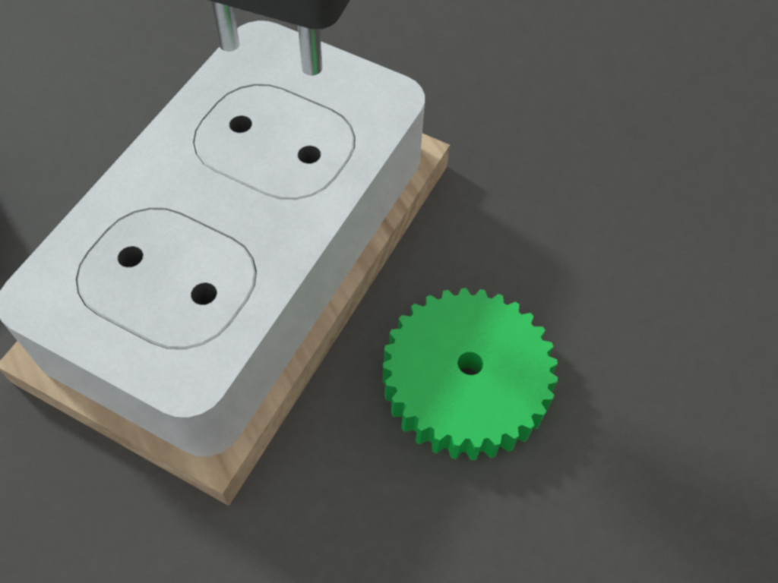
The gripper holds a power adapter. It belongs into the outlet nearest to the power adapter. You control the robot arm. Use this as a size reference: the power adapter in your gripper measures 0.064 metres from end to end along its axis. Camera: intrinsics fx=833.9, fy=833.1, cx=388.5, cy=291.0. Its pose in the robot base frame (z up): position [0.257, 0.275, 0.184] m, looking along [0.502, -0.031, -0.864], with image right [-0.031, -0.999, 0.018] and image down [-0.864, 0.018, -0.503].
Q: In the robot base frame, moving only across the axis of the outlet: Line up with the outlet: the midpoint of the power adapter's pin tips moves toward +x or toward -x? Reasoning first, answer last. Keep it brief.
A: Move to the right ≈ -1.7 mm, along [0.15, -0.99, 0.00]
Move further from the camera ≈ -0.7 mm, along [0.99, 0.15, 0.00]
x: -1.7 × 0.15 + -0.7 × 0.99 = -0.9 mm
=> -x
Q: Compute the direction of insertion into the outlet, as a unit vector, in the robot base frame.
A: [0.00, 0.00, -1.00]
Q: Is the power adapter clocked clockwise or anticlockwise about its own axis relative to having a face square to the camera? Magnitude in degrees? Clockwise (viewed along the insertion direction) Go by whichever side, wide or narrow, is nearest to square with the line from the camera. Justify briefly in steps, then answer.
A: Across its tip, its midline runs from (220, 43) to (321, 72)
Square to the camera, that would run from (215, 63) to (325, 52)
So it's rolled about 30° clockwise
=> Clockwise, 30°
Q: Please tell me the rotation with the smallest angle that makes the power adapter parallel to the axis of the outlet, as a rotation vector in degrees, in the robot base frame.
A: [0, -1, 0]
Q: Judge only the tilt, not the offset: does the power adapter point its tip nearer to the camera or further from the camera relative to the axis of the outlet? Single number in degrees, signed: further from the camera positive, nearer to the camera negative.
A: -1
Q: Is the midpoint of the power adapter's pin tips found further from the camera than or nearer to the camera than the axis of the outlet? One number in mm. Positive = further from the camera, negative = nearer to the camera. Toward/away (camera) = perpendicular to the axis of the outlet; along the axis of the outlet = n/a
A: 0.7
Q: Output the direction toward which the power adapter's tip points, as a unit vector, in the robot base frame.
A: [-0.02, 0.00, -1.00]
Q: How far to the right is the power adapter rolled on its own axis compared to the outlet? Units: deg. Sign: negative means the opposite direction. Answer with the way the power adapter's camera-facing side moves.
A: 8
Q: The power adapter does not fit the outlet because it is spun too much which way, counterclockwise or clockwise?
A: counterclockwise
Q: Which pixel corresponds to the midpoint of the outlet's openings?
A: (274, 139)
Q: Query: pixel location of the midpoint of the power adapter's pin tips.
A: (270, 57)
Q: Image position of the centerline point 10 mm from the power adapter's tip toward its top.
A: (265, 20)
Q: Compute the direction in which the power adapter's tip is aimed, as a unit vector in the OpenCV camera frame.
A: [-0.02, 0.52, 0.85]
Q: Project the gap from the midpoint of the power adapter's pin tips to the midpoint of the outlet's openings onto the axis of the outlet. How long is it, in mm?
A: 24.7 mm
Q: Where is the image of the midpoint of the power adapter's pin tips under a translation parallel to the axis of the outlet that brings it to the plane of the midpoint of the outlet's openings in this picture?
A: (281, 135)
